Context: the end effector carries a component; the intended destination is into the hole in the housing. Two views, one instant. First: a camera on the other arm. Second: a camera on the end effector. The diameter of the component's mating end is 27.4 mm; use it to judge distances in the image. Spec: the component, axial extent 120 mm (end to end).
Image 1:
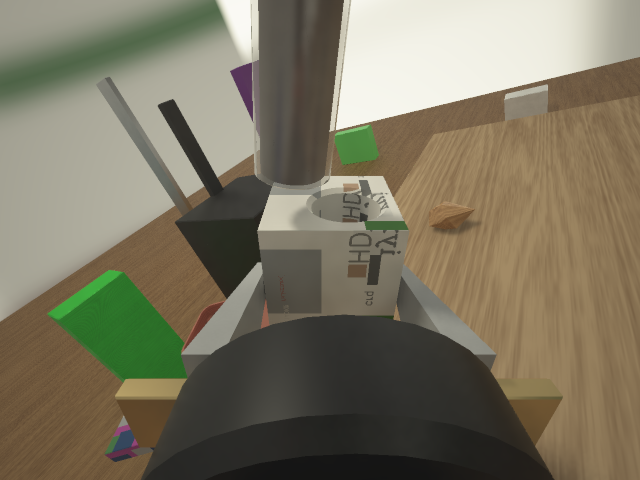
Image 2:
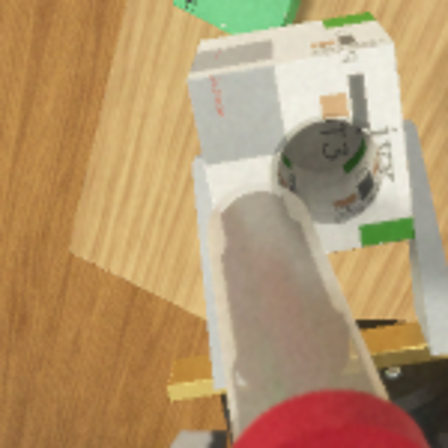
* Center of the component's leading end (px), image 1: (292, 175)
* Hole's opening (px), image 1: (346, 203)
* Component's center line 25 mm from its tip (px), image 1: (296, 102)
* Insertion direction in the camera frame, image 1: [0.00, 0.84, 0.54]
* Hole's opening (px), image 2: (330, 175)
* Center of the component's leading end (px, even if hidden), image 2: (259, 232)
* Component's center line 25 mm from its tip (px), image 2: (269, 269)
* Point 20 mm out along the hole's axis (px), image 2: (336, 198)
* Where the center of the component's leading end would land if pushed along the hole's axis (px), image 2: (259, 214)
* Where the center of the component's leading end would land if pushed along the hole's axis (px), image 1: (294, 211)

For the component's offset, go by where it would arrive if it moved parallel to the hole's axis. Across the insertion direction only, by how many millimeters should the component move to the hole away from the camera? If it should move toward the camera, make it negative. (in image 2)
-8.7 mm

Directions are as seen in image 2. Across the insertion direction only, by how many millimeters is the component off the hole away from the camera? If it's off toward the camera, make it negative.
+8.7 mm

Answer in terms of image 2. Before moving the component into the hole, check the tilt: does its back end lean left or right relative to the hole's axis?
Right

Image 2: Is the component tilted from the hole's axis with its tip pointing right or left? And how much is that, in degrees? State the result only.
5.5° left
